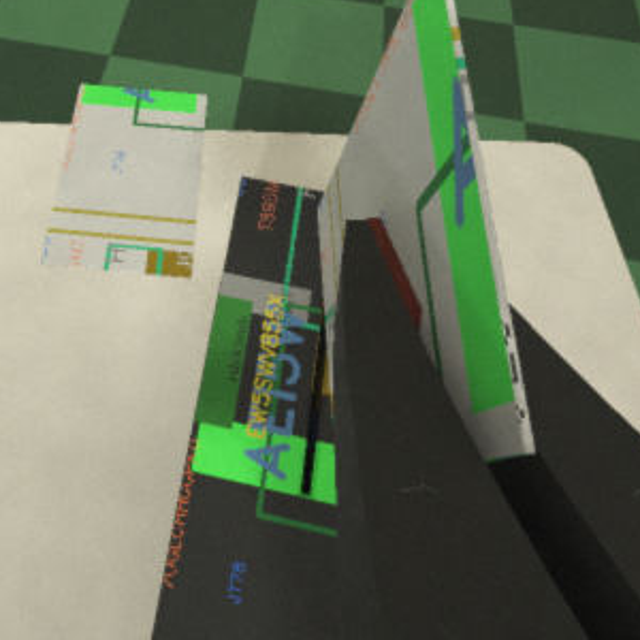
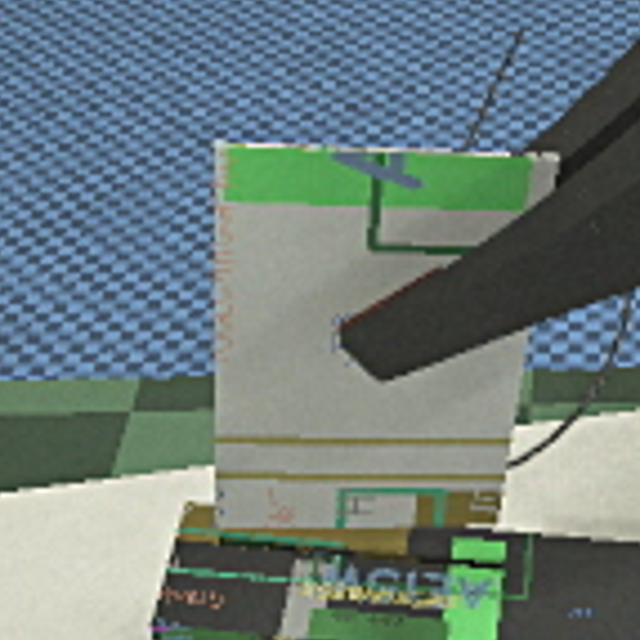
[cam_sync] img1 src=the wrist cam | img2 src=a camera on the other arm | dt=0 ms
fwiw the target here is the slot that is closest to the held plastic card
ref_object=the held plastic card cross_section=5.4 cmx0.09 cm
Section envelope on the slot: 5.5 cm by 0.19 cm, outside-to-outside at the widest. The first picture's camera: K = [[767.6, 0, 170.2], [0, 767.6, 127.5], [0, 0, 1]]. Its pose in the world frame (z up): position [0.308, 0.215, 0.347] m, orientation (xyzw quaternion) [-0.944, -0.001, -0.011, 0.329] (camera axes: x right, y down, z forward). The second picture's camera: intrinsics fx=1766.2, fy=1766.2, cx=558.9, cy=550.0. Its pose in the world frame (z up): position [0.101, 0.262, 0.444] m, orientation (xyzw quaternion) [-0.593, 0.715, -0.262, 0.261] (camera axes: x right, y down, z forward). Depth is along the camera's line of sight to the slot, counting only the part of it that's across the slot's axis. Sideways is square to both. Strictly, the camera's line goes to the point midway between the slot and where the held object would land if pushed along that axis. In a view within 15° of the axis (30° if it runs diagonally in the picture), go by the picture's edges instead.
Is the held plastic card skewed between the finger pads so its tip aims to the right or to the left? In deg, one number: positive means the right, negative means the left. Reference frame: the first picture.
0

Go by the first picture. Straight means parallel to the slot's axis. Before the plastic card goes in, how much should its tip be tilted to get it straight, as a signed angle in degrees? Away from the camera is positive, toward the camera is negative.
-4°

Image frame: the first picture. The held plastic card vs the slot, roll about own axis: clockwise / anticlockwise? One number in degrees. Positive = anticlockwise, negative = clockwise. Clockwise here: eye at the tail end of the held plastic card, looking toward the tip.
11

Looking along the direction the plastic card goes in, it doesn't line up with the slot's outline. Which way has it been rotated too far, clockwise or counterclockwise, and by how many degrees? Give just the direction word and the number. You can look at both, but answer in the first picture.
counterclockwise 11

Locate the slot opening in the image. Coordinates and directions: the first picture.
[322, 349]

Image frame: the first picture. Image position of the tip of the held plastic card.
[328, 338]

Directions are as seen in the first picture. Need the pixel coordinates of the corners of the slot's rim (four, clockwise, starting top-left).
[332, 229], [340, 230], [311, 492], [300, 490]

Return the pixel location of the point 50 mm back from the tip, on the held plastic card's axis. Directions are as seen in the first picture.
[389, 262]

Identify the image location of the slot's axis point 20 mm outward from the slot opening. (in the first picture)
[340, 319]

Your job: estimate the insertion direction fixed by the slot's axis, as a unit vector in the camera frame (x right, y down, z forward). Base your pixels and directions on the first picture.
[0.01, 0.52, 0.86]

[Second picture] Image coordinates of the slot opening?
[360, 551]

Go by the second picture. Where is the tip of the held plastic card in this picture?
[358, 526]

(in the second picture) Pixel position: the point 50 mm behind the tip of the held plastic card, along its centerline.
[374, 325]

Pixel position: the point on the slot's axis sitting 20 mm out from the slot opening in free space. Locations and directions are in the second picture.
[358, 478]

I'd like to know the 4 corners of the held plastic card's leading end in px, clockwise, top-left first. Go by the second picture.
[222, 524], [489, 524], [490, 527], [222, 528]

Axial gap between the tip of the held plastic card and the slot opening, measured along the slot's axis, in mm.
7.2 mm

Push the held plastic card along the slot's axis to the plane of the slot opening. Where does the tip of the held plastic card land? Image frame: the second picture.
[358, 551]

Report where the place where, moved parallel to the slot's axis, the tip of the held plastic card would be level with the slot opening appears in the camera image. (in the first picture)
[322, 347]
